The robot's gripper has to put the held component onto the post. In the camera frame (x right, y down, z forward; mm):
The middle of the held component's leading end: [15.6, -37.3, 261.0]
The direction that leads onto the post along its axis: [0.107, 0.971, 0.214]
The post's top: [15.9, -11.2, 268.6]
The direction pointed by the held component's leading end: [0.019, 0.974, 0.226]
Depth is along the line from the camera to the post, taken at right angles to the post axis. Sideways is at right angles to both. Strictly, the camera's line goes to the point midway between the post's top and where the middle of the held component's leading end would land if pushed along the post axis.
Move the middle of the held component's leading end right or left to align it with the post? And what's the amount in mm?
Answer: Left, 2.7 mm
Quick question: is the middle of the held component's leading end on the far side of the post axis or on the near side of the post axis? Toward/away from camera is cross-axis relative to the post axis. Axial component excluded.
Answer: Near side
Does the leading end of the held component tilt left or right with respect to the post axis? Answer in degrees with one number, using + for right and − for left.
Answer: -5
